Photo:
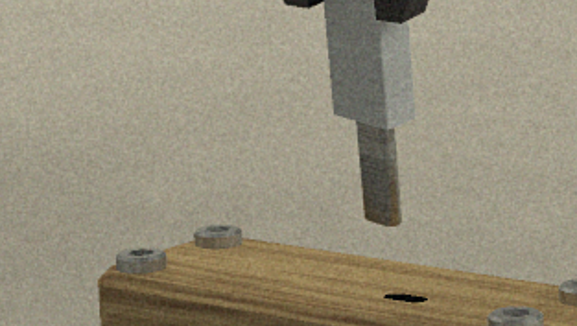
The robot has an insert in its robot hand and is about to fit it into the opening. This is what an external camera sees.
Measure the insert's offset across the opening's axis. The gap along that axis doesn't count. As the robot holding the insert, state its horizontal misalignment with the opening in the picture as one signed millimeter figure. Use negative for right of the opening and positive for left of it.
+2 mm

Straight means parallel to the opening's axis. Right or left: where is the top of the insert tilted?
left

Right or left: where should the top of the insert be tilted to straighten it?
right

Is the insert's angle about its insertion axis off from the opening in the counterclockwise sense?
No.

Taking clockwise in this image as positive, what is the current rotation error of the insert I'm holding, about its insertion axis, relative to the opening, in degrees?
+9.2°

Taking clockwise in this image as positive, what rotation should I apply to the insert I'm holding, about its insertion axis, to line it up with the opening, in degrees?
-9.2°

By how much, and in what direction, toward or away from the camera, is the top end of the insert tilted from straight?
9.9° toward the camera

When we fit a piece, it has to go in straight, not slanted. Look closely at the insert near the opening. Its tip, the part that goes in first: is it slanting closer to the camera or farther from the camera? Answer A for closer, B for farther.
B

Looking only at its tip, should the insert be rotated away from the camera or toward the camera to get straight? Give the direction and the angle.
Toward the camera, 9.9°
